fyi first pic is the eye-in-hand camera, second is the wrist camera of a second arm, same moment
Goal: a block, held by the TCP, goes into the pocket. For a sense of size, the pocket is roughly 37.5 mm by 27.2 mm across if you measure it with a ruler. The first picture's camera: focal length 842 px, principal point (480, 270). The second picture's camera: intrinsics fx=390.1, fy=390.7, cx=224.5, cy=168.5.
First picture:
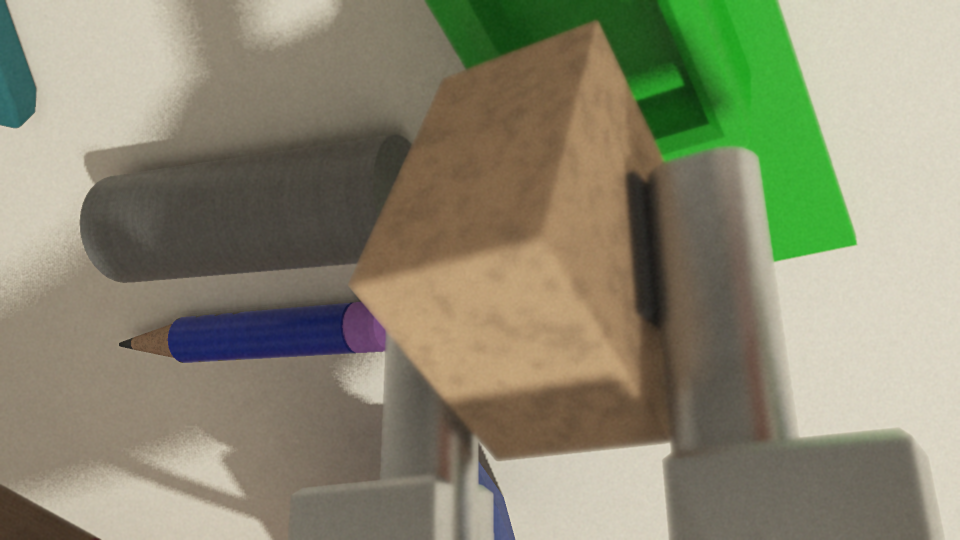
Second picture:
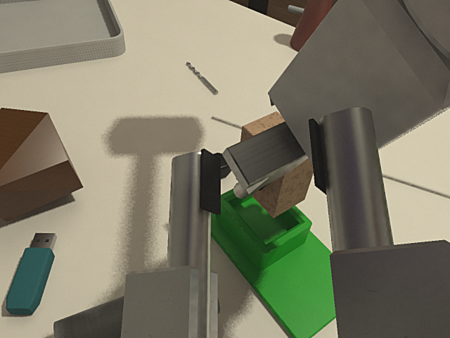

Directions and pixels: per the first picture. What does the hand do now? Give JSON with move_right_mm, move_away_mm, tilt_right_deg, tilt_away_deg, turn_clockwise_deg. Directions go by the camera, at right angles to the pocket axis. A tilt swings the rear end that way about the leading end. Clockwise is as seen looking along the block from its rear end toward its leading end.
{"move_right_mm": -0.5, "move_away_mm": -0.8, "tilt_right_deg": 0, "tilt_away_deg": 0, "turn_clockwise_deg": 0}
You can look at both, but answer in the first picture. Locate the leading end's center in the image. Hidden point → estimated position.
(570, 146)
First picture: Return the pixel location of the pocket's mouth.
(586, 64)
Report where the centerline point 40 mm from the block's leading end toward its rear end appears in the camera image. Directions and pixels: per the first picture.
(516, 363)
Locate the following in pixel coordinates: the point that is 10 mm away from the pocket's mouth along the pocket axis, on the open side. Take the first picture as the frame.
(577, 99)
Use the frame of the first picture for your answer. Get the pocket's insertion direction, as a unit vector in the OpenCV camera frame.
[0.22, -0.70, 0.68]
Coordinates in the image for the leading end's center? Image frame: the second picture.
(269, 189)
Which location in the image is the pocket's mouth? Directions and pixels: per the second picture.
(263, 210)
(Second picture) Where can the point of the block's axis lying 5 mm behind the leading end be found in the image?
(270, 183)
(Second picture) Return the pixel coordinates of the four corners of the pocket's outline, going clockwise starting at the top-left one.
(227, 199), (261, 181), (300, 221), (266, 242)
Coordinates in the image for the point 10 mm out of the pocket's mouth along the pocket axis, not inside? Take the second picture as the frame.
(266, 199)
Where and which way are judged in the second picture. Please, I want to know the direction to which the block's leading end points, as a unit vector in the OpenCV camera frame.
[-0.06, 0.68, 0.73]
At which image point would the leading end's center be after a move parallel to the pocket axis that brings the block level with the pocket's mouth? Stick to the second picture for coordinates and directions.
(264, 211)
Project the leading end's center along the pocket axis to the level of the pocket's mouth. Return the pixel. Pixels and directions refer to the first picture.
(589, 69)
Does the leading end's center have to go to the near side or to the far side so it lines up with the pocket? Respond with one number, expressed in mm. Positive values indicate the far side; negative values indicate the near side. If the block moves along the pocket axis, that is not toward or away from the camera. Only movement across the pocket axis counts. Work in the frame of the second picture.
1
